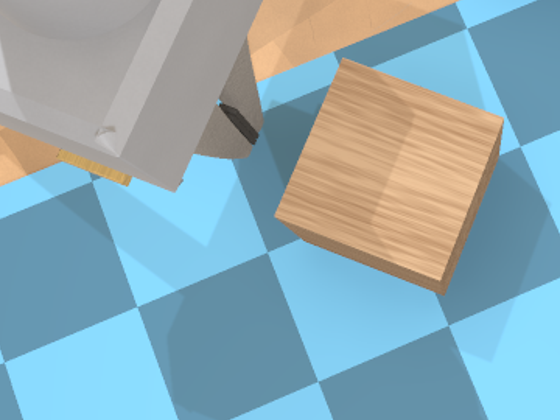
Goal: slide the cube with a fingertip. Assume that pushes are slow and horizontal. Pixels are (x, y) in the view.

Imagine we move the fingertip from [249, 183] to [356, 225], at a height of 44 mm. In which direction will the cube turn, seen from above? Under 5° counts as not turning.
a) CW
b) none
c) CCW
c

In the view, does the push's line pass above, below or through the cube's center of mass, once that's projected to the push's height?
Below it

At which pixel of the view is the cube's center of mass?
[396, 184]
